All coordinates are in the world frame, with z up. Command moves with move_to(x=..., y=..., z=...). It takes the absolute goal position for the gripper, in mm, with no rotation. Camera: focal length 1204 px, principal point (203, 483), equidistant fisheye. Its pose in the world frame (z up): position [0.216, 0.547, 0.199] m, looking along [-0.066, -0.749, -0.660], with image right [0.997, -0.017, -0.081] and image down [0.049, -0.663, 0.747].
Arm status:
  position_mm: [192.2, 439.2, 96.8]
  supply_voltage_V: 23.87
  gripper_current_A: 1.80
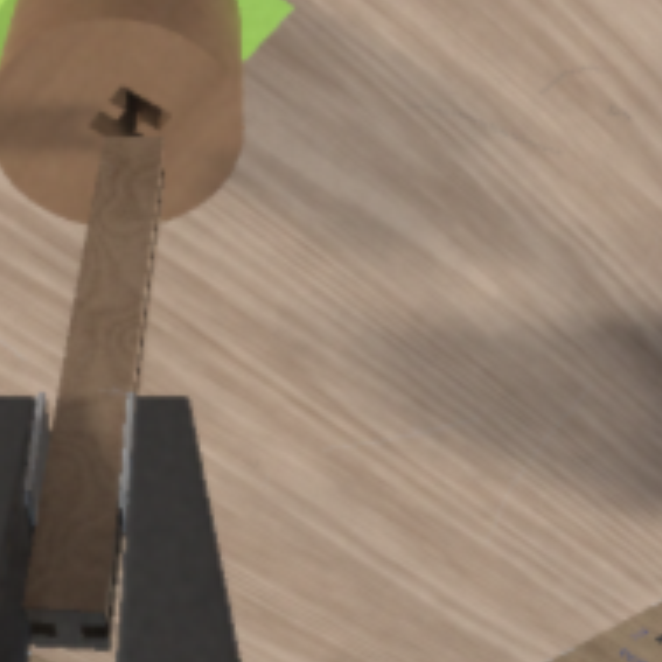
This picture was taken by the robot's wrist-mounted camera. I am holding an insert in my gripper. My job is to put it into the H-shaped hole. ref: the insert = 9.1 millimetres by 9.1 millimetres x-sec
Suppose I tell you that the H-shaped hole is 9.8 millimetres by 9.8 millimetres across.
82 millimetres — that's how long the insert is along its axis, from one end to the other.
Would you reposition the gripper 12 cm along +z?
move_to(x=192.2, y=439.2, z=216.8)
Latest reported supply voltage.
23.87 V
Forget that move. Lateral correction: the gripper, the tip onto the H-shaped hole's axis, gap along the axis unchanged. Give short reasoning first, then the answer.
Now at [192.2, 439.2, 96.8]
Move by [-1.2, 1.8, 0.2]
x: 192.2 - 1.2 = 191.0
y: 439.2 + 1.8 = 441.0
z: 96.8 + 0.2 = 97.0
Answer: move_to(x=191.0, y=441.0, z=97.0)
